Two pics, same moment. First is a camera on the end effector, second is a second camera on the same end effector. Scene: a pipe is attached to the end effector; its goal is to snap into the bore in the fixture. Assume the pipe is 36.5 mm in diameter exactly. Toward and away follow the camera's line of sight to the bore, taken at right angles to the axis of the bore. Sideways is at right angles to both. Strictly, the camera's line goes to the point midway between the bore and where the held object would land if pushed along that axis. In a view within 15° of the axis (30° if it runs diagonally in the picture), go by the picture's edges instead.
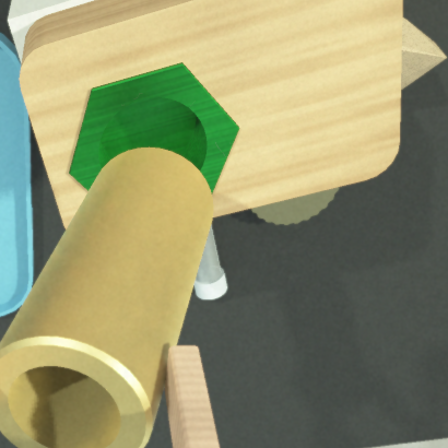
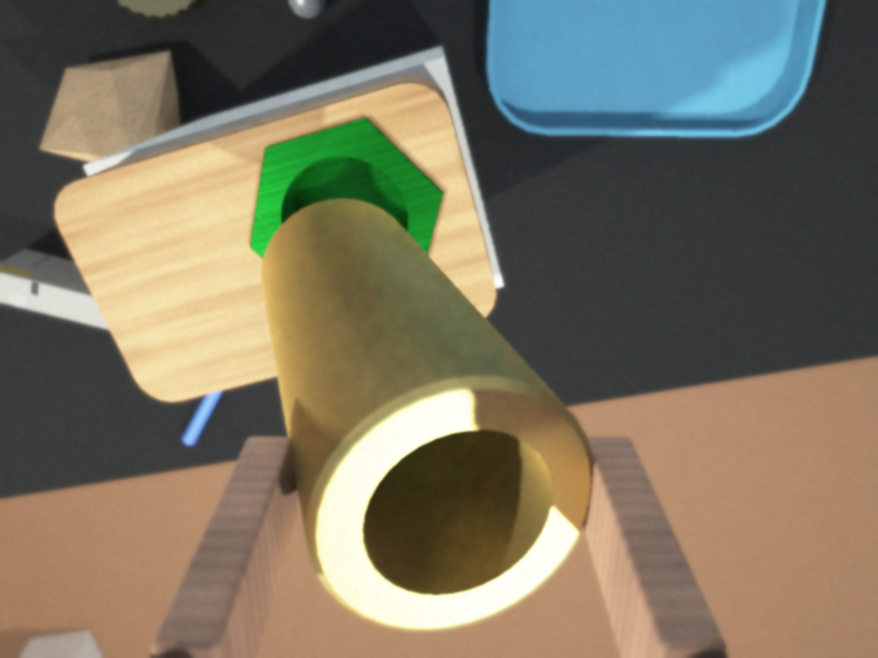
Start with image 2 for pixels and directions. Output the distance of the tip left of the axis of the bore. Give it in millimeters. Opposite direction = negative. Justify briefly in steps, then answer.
Tip at (341, 276), bore at (344, 221)
Gap along the axis ≈ 42.9 mm
Pushed straight in, it lands at (360, 227)
Its miss has a component of 16.8 px right
Scale that way ≈ 3.52 px/mm
Offset = 16.8 / 3.52 = 4.8 mm
Answer: -4.8
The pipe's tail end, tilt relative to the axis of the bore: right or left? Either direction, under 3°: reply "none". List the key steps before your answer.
Tip at (341, 276)
50 mm back along its center line: (387, 368)
If it were straight, that would be at (303, 372)
The difference has a component of 74.9 px right
At about 5.91 px/mm, that's 74.9 / 5.91 = 12.7 mm
Its tail end leans asin(12.7 / 50) = 15° that way, so its tip points left
Answer: right
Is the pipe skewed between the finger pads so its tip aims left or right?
left
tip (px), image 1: (151, 207)
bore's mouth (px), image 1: (152, 151)
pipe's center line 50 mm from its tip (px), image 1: (110, 301)
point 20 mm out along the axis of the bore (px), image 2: (335, 240)
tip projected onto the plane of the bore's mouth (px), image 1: (140, 146)
